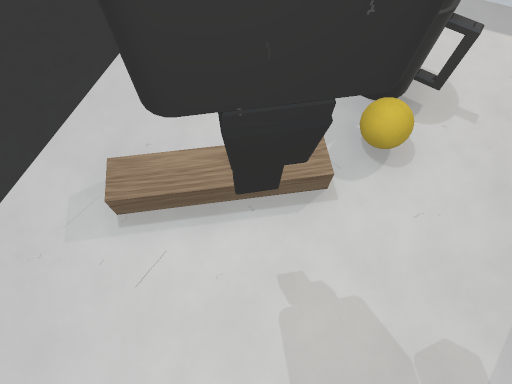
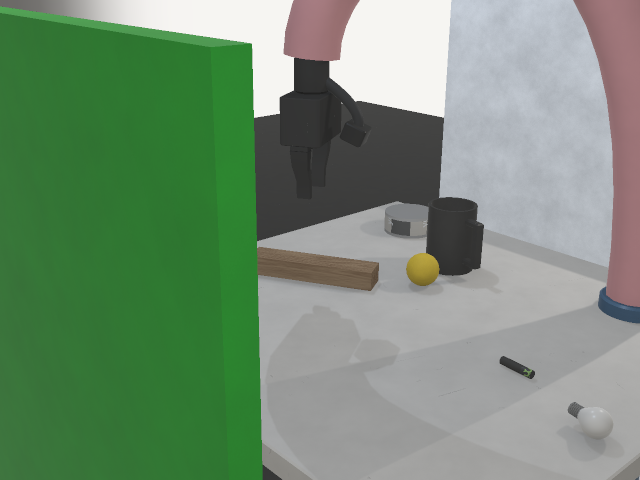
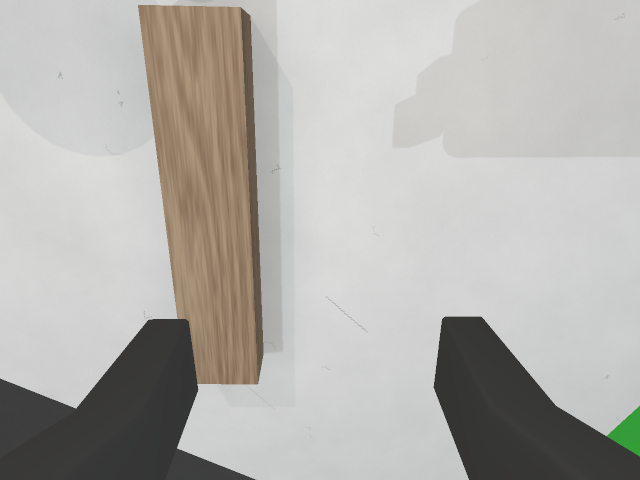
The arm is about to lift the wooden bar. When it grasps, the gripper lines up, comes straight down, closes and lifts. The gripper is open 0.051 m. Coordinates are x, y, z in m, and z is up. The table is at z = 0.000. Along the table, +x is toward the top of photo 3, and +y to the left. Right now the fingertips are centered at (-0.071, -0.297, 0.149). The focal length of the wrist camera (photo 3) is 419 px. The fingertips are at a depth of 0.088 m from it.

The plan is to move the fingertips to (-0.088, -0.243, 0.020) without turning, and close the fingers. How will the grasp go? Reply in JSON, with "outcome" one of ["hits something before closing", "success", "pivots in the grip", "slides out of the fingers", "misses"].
{"outcome": "success"}

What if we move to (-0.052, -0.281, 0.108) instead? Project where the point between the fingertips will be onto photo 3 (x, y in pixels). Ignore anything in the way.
(257, 211)

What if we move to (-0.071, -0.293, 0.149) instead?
(294, 355)

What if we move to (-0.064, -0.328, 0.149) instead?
(466, 327)
